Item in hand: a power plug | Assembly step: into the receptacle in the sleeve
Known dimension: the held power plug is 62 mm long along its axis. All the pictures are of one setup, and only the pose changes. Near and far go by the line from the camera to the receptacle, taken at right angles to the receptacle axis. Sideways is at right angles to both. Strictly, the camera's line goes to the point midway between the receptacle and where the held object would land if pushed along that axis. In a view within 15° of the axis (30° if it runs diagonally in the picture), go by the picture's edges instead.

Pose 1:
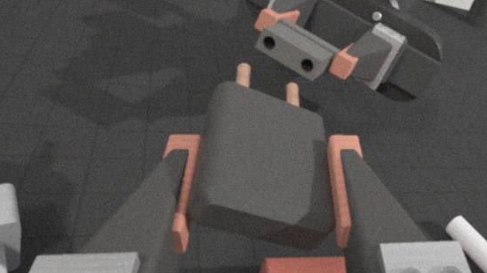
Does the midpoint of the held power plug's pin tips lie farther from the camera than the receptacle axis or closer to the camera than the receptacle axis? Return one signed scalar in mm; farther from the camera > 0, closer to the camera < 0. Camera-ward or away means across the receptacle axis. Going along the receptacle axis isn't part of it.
-1.2

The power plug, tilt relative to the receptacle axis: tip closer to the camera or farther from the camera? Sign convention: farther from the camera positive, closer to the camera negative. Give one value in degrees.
8

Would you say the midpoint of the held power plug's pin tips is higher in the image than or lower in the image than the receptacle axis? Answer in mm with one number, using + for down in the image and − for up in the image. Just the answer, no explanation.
4.5

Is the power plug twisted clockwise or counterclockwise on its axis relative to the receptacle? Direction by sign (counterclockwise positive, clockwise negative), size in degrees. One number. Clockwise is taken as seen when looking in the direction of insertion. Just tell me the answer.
-6

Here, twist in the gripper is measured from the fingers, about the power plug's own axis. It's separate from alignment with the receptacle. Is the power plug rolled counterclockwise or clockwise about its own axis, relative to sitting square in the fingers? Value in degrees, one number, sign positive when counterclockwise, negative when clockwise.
-25
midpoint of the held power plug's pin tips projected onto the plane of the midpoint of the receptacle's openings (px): (294, 62)

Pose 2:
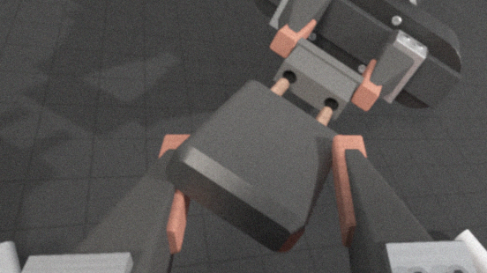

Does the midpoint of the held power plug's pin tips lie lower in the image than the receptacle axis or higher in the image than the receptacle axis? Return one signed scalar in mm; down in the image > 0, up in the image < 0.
0.0

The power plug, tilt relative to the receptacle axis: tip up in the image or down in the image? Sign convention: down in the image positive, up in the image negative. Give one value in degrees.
0

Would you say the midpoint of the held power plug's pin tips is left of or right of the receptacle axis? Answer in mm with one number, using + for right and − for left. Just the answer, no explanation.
-0.1

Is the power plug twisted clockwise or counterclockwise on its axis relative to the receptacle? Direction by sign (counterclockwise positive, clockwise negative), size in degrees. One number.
0

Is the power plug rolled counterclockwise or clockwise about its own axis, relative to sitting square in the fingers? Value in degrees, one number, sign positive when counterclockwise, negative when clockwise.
-26
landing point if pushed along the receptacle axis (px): (309, 90)

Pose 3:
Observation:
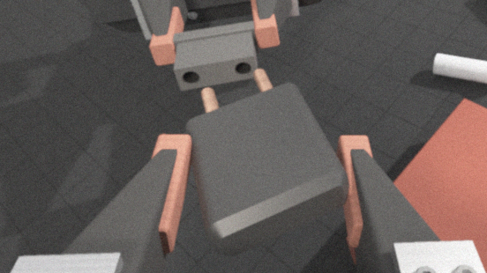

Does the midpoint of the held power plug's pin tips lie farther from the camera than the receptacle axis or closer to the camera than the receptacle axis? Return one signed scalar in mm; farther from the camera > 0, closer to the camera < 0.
-1.3

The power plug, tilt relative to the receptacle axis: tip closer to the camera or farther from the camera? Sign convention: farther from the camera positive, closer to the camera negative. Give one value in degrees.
2

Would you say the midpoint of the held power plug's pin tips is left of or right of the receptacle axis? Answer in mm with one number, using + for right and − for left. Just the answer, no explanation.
5.6

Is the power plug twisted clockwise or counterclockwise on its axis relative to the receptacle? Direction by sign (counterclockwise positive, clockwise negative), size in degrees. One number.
5

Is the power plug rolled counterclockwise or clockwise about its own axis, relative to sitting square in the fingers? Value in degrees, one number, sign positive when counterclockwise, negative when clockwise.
15
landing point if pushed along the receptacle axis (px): (233, 70)

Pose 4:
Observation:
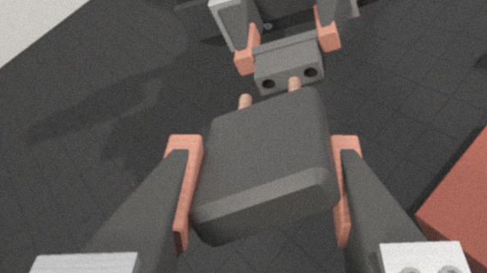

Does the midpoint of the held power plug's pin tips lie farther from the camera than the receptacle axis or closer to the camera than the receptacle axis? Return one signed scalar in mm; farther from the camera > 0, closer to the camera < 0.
-12.9

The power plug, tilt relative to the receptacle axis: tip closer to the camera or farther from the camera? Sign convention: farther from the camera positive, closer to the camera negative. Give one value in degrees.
9

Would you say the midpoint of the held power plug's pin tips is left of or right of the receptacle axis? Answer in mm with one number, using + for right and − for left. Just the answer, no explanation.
-7.7

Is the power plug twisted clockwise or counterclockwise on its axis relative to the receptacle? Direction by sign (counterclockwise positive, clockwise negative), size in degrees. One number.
3

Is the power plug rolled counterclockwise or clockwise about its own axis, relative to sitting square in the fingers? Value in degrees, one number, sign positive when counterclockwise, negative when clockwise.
24
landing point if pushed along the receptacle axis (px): (270, 54)

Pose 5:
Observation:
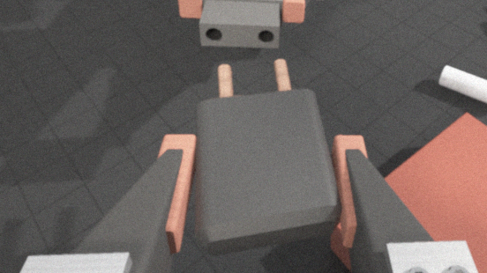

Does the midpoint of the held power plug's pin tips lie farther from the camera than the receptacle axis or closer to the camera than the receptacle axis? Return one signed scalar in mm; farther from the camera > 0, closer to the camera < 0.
1.7

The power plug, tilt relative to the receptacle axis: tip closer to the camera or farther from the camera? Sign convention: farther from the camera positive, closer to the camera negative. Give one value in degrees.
-8

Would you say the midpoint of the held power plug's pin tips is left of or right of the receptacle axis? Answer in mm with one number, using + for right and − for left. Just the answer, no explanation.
5.4

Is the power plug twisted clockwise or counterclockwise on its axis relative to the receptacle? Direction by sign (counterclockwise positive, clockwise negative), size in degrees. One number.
4

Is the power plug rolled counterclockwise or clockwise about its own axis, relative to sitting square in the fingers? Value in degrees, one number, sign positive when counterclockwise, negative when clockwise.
3
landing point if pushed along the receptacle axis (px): (254, 41)

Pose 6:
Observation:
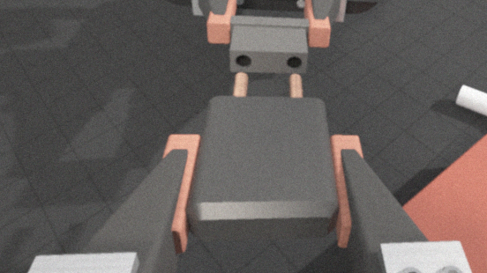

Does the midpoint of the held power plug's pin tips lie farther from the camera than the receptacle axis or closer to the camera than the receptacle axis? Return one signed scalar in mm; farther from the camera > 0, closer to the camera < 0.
0.0

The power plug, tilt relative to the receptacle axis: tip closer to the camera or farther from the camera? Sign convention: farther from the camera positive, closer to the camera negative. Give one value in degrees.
0

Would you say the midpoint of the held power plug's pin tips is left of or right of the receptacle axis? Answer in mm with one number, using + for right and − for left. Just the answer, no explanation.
0.0

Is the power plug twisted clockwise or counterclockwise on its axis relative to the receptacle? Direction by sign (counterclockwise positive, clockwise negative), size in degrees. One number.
0

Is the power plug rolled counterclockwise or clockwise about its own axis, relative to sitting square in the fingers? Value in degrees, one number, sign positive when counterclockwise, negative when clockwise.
0
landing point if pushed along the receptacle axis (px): (269, 62)

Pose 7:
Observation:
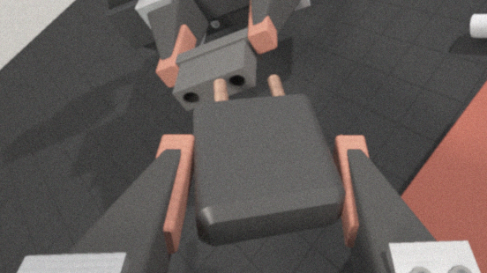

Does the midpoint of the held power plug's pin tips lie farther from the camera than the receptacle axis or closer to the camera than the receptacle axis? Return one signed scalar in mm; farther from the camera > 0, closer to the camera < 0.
-8.7

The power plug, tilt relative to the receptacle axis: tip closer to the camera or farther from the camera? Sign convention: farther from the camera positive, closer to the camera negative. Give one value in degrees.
5

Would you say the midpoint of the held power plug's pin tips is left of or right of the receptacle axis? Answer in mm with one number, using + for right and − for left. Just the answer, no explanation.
11.2

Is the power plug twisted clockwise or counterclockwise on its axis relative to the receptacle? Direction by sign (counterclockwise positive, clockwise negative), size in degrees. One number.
-27

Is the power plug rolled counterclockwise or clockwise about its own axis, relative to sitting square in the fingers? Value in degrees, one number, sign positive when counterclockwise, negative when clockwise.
0
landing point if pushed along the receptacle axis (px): (247, 74)

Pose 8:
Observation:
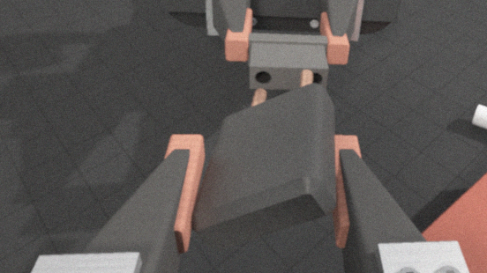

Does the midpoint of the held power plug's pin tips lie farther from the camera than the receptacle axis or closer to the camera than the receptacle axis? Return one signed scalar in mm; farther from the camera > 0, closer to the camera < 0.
0.1

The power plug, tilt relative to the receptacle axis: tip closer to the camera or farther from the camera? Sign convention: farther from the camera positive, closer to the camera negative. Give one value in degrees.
1

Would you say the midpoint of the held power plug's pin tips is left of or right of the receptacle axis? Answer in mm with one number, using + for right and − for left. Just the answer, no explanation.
-2.0

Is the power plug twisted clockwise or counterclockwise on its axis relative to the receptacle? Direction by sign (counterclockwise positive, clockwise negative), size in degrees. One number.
31

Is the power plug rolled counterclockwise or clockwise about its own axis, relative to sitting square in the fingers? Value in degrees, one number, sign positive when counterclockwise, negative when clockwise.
31
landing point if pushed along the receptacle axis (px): (283, 79)
